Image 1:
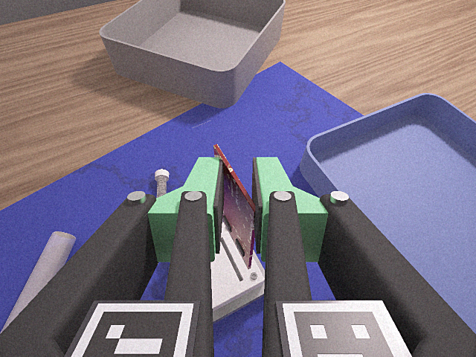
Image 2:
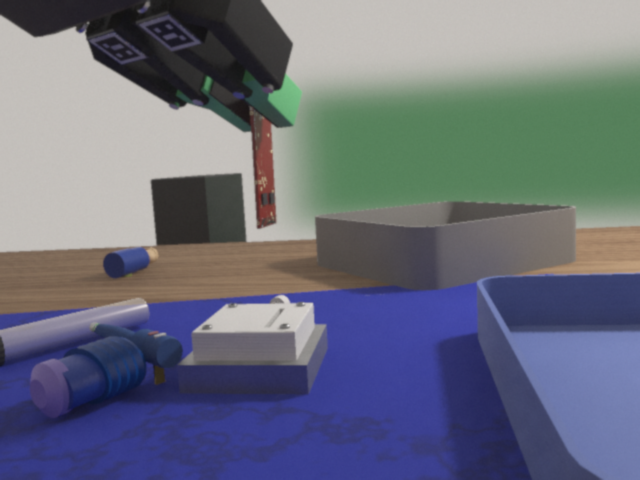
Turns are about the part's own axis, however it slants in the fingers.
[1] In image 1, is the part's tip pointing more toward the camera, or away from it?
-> away
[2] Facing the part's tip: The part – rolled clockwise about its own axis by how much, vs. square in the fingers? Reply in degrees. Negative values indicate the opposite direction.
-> 27
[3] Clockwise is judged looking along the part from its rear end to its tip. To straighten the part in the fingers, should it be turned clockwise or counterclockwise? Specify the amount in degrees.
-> clockwise, 27°
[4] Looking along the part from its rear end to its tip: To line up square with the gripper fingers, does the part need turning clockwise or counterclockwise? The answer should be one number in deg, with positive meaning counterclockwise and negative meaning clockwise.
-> -27
